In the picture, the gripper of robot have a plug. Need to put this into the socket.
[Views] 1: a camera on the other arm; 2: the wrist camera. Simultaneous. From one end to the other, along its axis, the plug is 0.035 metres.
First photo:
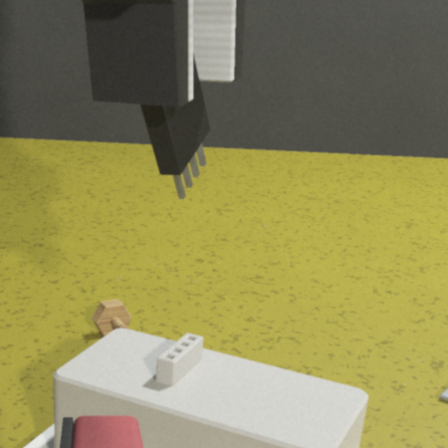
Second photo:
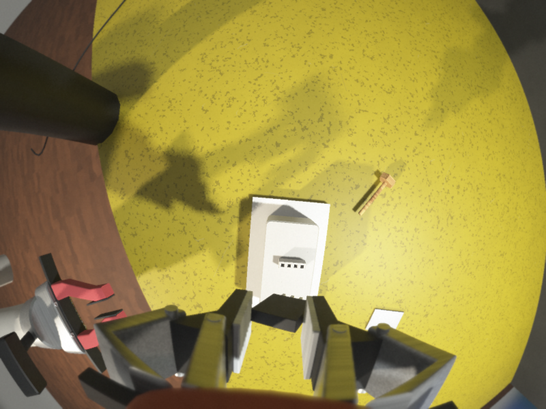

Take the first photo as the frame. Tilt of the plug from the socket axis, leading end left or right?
Right
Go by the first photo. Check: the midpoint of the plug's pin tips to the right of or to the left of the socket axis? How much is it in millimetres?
Right, 0.5 mm
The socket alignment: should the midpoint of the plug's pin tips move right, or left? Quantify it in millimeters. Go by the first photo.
Left, 0.5 mm
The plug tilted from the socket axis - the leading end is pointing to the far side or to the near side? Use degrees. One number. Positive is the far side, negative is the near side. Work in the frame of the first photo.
19
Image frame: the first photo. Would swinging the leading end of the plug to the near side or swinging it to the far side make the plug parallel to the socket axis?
Near side
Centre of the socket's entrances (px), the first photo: [180, 346]
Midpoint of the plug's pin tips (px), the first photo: [193, 180]
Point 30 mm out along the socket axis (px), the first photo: [186, 253]
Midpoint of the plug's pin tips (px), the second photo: [297, 297]
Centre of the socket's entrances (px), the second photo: [292, 266]
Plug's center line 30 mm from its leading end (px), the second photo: [276, 316]
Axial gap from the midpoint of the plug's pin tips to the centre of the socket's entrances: 51.7 mm
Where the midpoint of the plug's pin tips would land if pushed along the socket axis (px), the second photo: [291, 267]
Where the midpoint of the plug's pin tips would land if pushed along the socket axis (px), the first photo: [182, 348]
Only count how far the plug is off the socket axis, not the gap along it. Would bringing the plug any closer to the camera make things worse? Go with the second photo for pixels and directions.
No
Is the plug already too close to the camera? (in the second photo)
No
